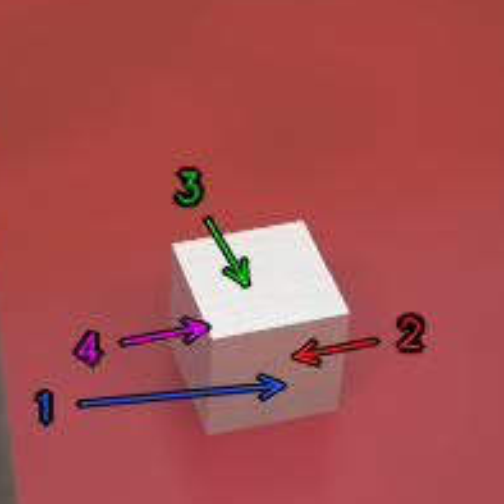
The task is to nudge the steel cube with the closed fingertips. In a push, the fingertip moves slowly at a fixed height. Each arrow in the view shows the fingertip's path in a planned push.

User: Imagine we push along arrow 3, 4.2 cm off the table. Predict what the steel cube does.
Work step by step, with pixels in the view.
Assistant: The push goes from (207, 219) to (245, 283).
In the view, it goes mostly down.
The center of mass is at (255, 327). Projected to the push's height, it's at (257, 301).
The push's line passes through the center of mass.
Pushing down, through the center of mass, slides it with almost no turn.
Answer: It slides along with almost no turn.
